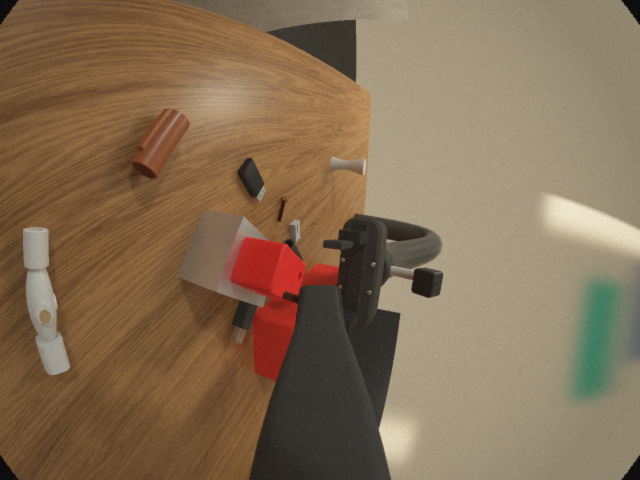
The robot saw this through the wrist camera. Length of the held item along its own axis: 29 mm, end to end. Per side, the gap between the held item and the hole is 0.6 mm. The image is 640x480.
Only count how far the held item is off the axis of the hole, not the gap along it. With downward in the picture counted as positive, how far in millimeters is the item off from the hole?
+13.8 mm
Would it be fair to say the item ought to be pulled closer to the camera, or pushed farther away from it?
pushed
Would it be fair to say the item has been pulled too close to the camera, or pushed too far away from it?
pulled
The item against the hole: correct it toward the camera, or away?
away
